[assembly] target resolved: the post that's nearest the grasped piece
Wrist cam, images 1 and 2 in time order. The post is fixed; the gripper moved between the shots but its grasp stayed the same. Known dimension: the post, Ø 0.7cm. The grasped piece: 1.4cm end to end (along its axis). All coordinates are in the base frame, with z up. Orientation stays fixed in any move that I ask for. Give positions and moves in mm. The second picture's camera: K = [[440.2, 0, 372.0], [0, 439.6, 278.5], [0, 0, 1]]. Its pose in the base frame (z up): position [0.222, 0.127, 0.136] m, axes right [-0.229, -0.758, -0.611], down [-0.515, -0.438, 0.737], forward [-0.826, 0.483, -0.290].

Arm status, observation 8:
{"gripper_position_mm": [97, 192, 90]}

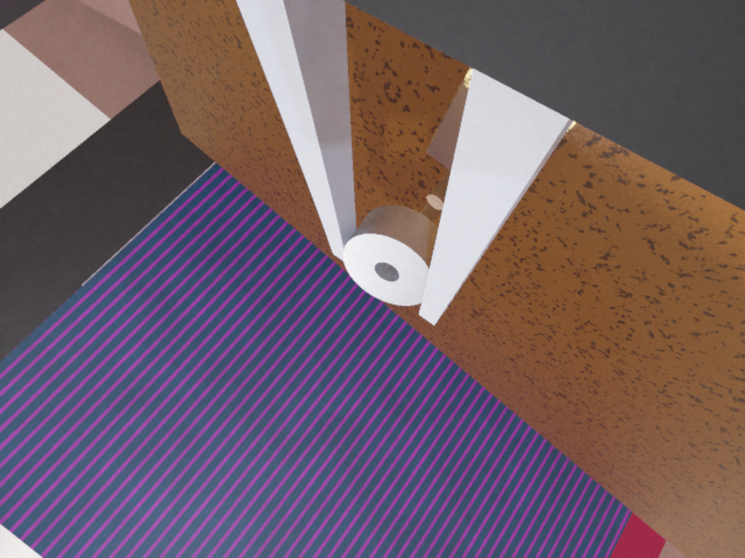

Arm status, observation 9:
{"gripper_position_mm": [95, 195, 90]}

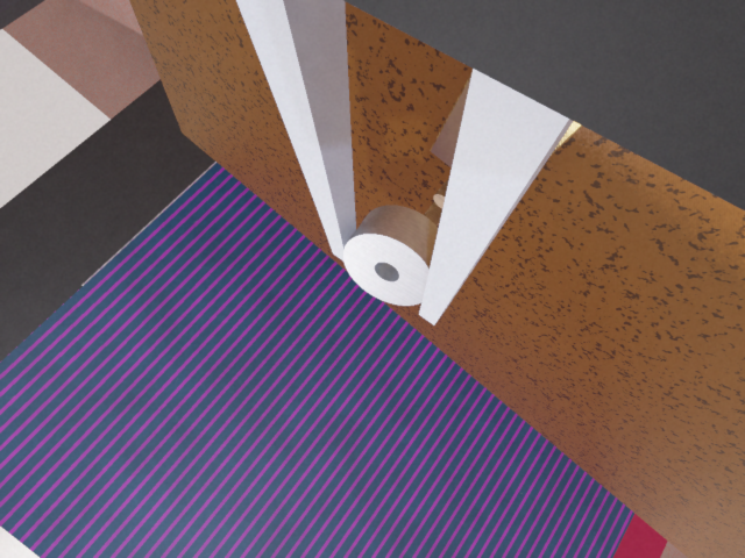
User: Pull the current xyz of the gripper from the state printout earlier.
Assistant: [95, 195, 90]
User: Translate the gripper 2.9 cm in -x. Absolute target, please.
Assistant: [66, 195, 90]
